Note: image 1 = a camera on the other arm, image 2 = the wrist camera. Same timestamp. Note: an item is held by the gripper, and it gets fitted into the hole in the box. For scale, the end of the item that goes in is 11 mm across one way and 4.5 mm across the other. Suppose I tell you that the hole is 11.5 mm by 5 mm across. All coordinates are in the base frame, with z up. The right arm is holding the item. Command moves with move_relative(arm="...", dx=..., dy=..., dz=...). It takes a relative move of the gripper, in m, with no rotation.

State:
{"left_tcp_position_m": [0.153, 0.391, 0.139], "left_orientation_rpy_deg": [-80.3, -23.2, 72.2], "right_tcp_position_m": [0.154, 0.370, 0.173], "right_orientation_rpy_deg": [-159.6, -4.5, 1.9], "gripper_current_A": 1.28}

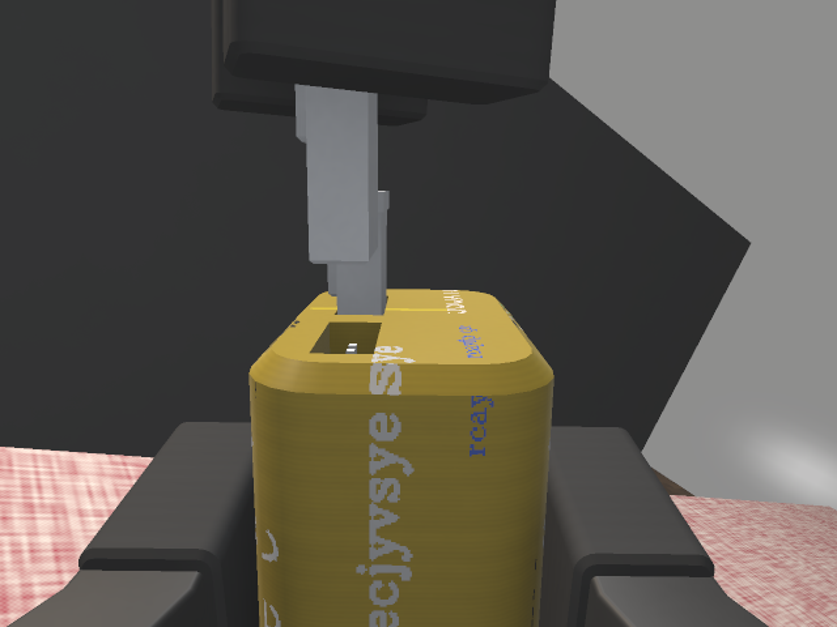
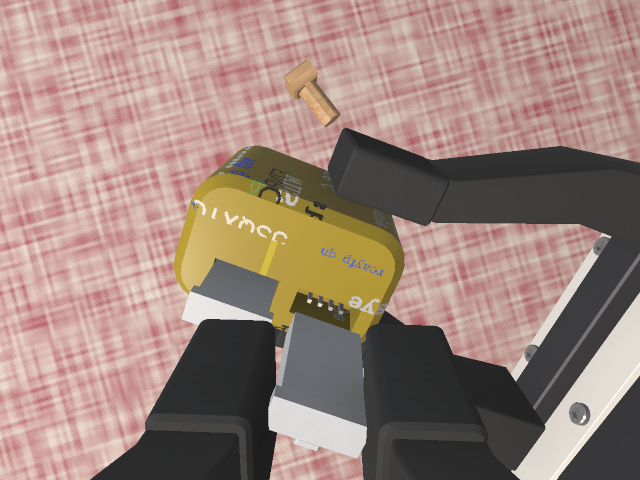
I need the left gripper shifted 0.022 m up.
move_relative(arm="left", dx=0.000, dy=0.000, dz=0.022)
